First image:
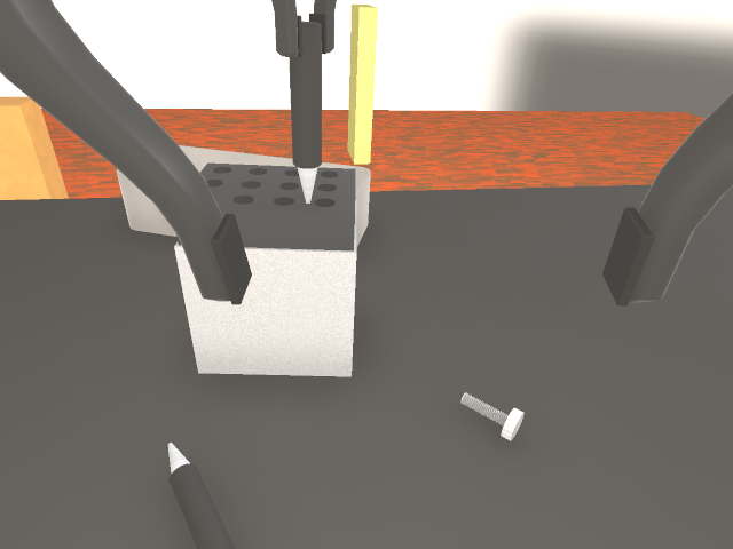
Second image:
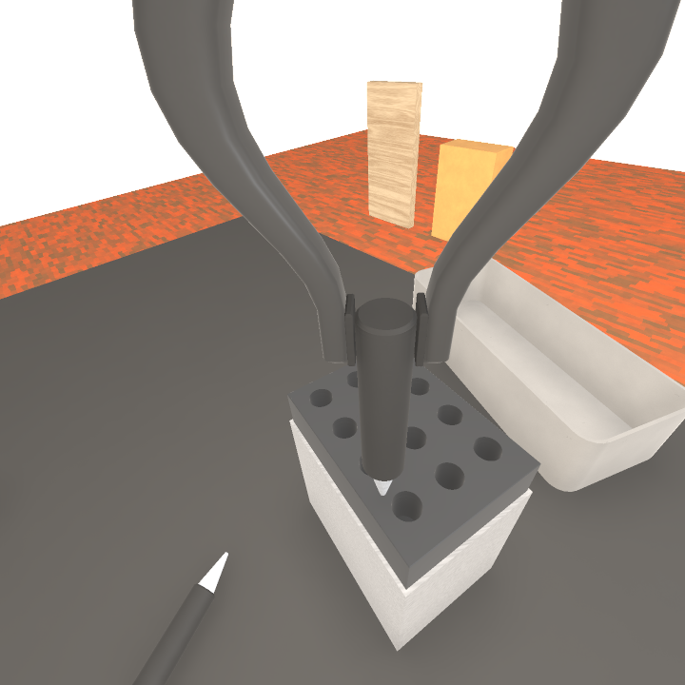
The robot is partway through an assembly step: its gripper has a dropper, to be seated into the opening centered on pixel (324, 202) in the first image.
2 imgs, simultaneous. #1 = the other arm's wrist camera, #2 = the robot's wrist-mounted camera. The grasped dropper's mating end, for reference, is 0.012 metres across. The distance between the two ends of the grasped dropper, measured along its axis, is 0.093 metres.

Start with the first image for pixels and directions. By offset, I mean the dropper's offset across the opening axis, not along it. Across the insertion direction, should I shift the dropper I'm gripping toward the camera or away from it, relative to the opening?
I should shift it away from the camera.
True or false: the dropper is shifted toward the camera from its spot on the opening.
True
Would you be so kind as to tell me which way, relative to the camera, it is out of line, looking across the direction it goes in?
Toward the camera
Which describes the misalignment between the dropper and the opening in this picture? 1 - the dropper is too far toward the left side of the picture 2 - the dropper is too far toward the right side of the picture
1
